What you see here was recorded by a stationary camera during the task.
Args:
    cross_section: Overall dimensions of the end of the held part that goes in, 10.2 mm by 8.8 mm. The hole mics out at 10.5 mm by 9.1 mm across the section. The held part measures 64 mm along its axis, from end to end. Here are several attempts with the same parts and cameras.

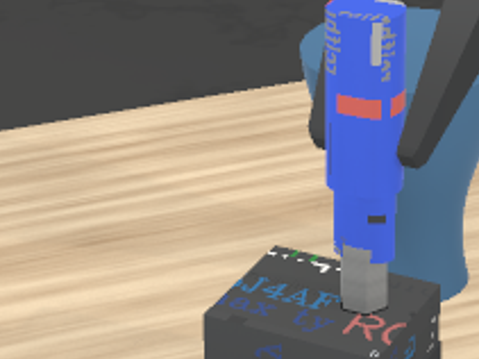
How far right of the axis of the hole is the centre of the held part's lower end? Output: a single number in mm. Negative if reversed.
0

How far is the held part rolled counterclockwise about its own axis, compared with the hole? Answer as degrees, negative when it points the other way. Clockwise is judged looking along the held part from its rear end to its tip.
0
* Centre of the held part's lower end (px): (363, 301)
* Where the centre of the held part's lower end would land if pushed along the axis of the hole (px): (363, 302)

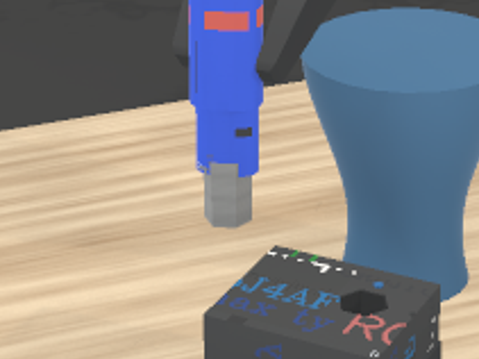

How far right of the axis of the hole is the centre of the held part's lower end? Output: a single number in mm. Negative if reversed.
-28

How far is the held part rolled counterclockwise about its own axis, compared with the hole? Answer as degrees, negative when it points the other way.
17
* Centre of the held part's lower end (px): (228, 219)
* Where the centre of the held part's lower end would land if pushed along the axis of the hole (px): (229, 260)

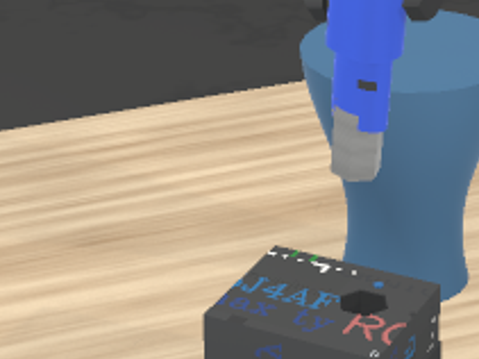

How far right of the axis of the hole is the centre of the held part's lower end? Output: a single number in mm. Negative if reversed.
-2

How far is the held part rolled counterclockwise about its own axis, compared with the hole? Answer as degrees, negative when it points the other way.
-19
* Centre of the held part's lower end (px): (355, 170)
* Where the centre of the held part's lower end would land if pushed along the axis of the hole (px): (354, 301)

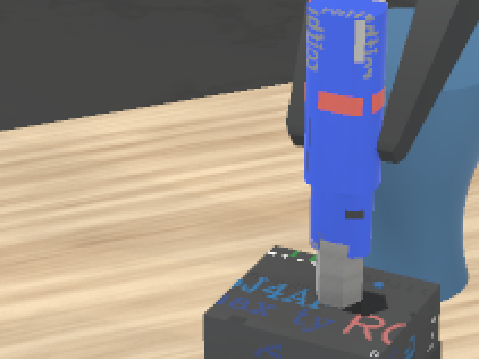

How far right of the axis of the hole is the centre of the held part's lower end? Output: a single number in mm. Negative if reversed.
-5

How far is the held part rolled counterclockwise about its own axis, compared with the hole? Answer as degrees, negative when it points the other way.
3
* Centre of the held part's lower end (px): (338, 295)
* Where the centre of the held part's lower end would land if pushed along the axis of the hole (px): (338, 297)

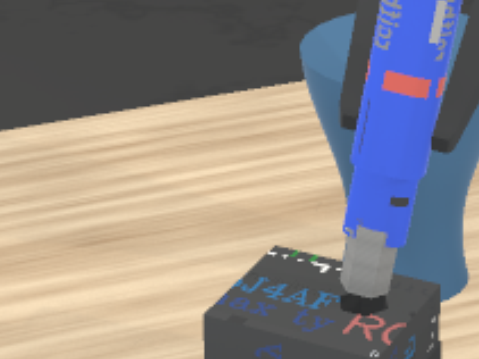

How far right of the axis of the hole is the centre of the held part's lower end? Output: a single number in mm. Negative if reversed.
0

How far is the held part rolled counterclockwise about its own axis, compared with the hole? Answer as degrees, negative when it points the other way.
11
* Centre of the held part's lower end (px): (363, 287)
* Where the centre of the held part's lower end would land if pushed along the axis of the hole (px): (363, 302)
